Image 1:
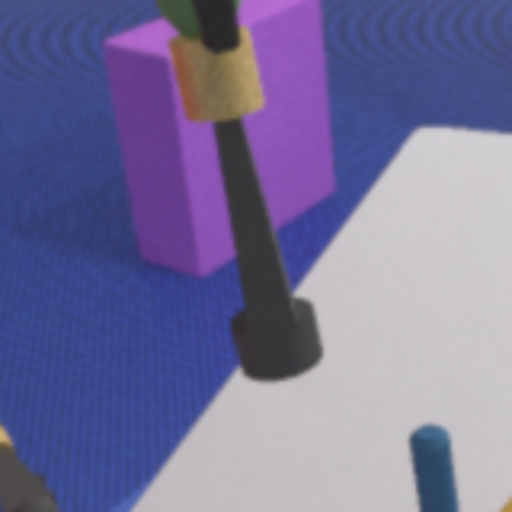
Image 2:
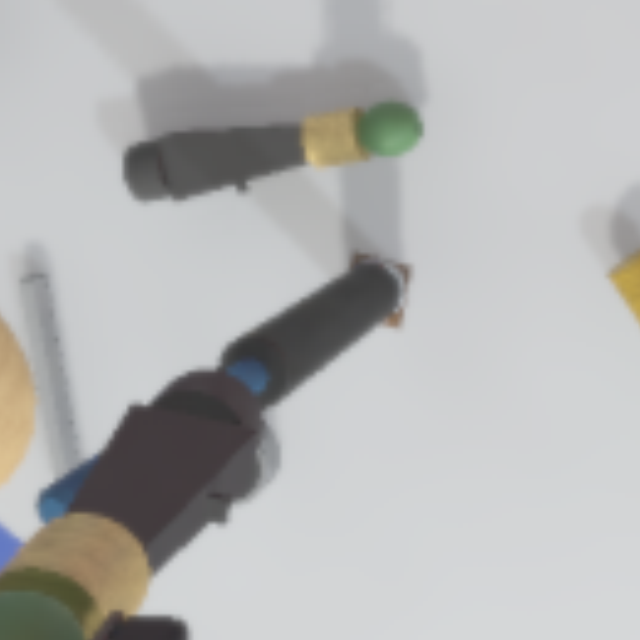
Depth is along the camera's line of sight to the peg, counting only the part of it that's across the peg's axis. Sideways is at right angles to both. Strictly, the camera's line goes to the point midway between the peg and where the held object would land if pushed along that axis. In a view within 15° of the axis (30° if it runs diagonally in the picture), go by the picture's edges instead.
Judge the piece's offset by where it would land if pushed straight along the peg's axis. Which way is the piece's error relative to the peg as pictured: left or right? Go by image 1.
Left
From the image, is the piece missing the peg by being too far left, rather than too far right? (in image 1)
Yes
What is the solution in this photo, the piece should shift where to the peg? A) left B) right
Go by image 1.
B
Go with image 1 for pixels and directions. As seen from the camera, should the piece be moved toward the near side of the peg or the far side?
near
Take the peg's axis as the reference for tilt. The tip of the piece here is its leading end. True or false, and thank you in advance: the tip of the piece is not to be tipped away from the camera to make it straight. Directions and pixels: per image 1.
False
